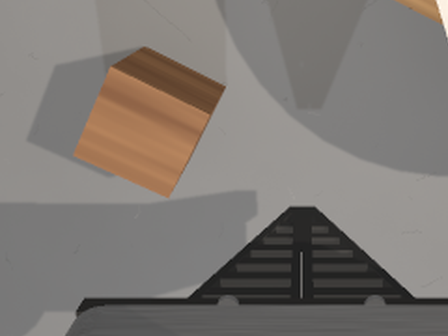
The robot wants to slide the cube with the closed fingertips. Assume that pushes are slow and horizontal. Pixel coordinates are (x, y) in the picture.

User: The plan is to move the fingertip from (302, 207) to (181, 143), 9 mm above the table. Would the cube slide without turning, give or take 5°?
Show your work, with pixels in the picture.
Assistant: In the picture, it goes mostly left.
The center of mass is at (156, 118). Projected to the push's height, it's at (162, 111).
The push's line passes below the center of mass.
Pushing left, below the center of mass, turns it clockwise.
Answer: No.
